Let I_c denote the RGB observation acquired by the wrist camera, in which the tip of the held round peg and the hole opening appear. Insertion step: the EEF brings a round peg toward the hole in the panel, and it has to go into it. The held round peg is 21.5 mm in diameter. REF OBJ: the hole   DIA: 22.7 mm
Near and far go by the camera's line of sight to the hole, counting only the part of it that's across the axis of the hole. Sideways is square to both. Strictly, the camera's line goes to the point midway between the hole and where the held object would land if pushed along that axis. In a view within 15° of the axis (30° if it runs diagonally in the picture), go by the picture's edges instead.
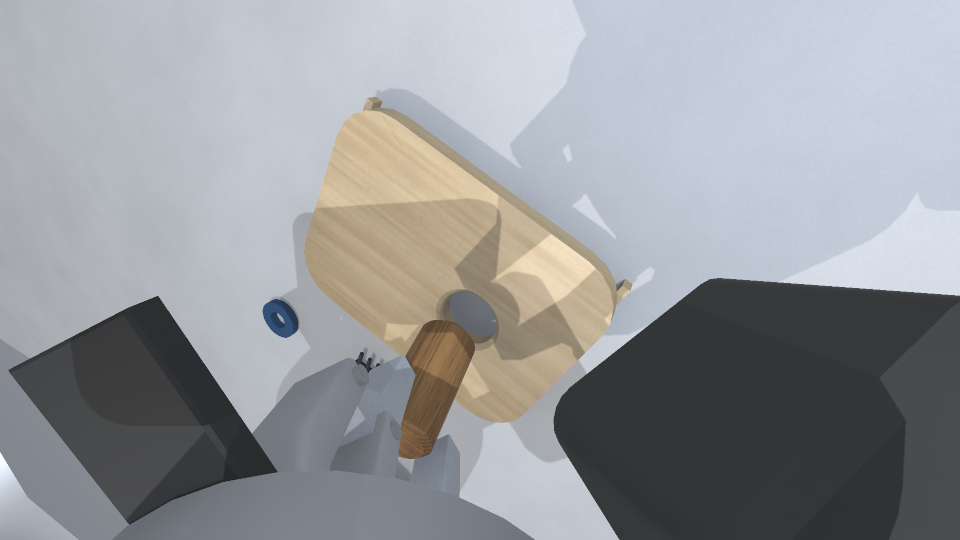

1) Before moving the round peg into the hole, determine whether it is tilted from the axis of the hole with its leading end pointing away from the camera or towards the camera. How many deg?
5.7 degrees towards

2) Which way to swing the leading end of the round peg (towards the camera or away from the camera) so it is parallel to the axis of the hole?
Away

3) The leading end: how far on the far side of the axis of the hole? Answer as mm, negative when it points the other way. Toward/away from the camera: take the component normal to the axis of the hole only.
+6

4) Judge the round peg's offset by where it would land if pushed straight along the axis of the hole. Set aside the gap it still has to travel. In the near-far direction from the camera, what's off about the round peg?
It's too far from the camera.

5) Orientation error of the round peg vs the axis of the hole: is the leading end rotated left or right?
Left

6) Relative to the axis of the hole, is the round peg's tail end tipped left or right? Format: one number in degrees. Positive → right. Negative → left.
+12.2

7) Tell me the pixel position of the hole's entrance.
(466, 320)

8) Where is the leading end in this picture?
(449, 337)

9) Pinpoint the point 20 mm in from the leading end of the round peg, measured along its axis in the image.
(428, 379)

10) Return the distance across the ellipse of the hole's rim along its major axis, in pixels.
60

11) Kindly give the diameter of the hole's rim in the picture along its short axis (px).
45

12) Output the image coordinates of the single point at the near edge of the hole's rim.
(482, 303)

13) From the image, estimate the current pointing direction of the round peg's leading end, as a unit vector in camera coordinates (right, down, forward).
[0.31, -0.60, 0.74]

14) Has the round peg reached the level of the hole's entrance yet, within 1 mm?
No

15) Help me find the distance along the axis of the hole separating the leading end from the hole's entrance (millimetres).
7

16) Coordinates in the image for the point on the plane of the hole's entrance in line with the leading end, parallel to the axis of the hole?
(458, 328)

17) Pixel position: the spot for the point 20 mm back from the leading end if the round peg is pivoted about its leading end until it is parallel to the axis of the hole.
(420, 368)
